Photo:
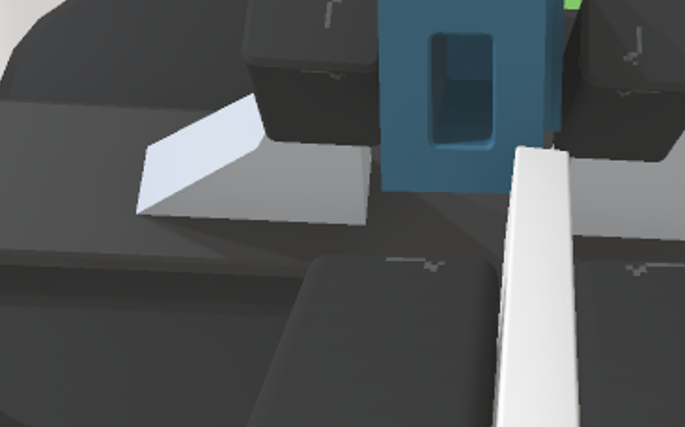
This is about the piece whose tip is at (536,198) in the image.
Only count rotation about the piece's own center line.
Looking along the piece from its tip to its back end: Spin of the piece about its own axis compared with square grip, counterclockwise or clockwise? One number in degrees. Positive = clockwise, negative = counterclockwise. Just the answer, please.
-5.3

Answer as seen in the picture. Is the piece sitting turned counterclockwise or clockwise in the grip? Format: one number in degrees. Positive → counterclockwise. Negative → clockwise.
-5.3

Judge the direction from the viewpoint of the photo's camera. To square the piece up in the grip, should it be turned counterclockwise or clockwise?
Counterclockwise

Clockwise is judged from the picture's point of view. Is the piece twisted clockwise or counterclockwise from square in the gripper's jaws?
Clockwise

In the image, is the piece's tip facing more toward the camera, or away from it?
Away
